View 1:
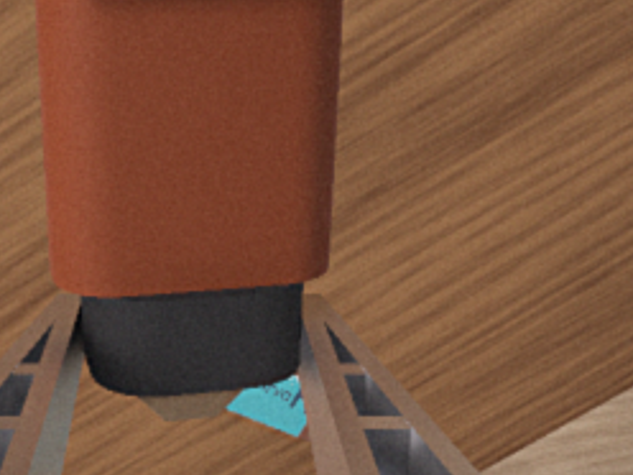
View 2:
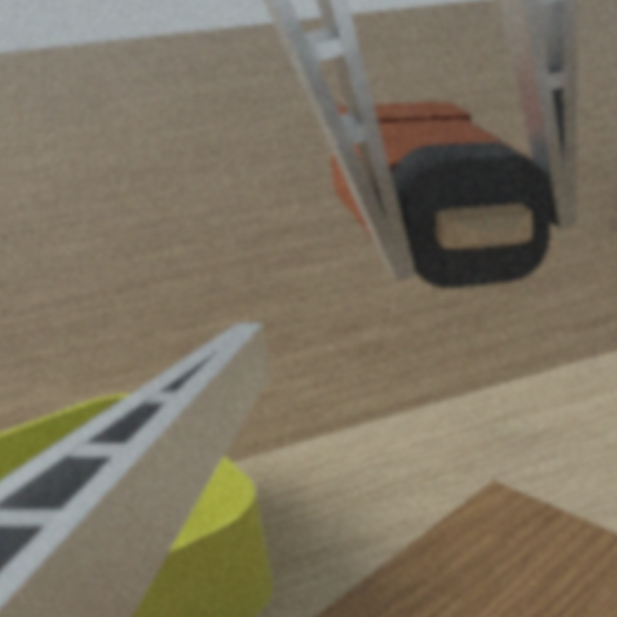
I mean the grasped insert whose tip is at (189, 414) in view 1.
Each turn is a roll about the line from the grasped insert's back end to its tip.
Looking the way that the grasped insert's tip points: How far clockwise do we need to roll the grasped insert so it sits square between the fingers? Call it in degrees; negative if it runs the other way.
12
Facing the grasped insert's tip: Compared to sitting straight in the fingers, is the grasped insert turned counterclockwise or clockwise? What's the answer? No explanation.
Clockwise
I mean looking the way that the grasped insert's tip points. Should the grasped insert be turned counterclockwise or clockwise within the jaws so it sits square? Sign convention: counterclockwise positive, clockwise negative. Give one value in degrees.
-12
